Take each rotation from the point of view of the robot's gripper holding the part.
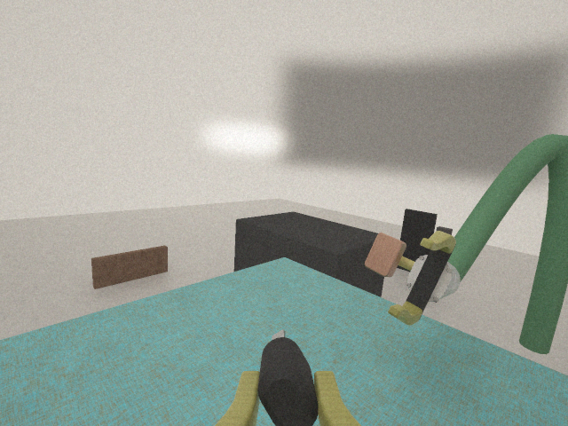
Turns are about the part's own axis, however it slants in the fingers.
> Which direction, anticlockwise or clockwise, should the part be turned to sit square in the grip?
Clockwise

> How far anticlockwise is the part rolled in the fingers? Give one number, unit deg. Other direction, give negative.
30
